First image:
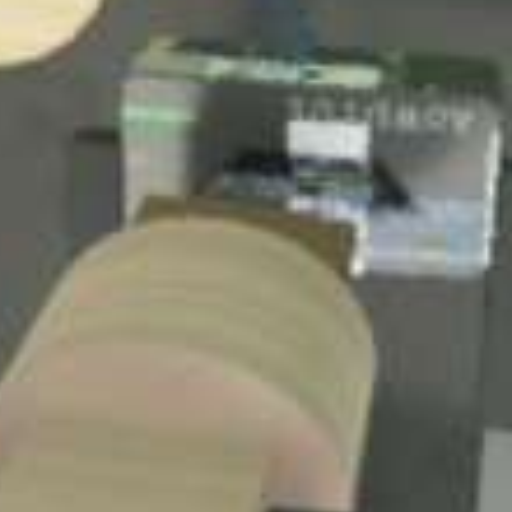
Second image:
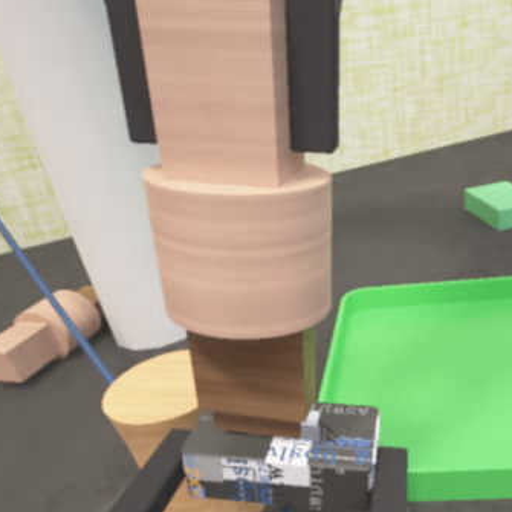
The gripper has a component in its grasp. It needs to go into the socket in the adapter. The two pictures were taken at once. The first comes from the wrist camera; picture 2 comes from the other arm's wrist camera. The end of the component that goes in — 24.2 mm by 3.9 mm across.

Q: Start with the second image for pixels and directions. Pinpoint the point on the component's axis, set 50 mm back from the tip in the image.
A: [245, 257]
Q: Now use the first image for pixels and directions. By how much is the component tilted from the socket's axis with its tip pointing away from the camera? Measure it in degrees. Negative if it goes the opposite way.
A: 0
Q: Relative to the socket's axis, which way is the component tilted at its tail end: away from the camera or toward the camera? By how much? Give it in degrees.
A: 0°
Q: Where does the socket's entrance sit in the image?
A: [308, 180]
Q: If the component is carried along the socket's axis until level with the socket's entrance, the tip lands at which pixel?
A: [262, 209]
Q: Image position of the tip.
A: [259, 217]
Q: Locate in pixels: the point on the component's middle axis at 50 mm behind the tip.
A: [191, 400]
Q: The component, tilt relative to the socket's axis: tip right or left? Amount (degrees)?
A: 0°
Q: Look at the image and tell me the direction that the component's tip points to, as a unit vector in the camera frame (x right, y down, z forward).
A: [0.09, -0.41, 0.91]
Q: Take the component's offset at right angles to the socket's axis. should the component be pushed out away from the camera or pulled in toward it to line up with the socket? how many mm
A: pulled in toward the camera, 6 mm
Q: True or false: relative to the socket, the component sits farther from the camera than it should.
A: True
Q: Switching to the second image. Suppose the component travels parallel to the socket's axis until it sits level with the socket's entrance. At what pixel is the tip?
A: [261, 437]
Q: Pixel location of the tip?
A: [260, 429]
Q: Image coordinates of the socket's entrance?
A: [287, 428]
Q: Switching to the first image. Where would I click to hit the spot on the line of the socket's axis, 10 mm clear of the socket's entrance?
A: [299, 209]
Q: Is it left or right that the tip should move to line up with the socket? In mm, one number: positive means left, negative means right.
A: -5
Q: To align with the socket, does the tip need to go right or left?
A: Right
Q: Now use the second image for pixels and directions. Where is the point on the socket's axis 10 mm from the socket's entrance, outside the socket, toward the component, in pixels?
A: [286, 399]
